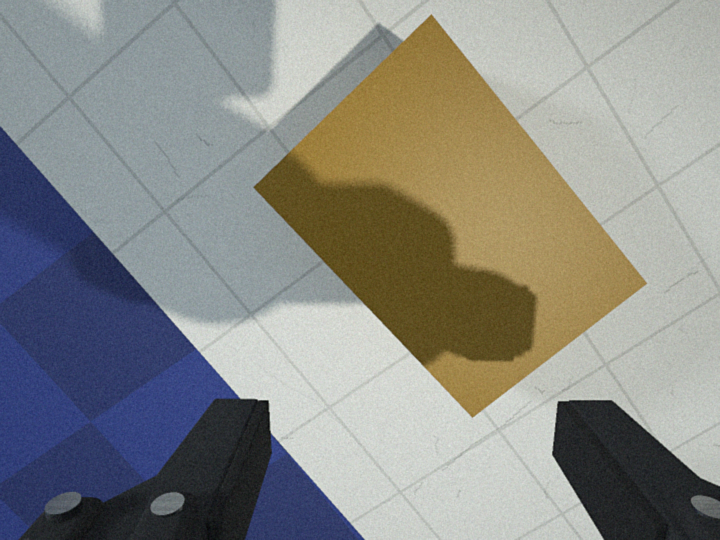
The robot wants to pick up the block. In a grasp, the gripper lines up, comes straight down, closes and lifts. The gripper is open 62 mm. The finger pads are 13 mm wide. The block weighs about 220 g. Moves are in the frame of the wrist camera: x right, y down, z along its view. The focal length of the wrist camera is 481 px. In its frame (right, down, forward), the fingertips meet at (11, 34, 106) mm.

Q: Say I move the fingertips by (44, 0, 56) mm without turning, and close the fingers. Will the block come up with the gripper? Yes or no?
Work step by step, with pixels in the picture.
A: Open fingertips: (432, 370) and (617, 371)
Their height above the table: 24 mm
Way in: a finger hits the block at (439, 383).
Answer: No

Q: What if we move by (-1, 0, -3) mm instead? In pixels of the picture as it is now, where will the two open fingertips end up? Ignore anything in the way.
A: (262, 431) and (554, 432)

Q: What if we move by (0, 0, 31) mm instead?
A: (290, 391) and (510, 391)

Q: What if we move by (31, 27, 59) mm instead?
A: (391, 450) and (574, 451)

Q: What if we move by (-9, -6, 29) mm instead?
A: (258, 372) and (480, 373)
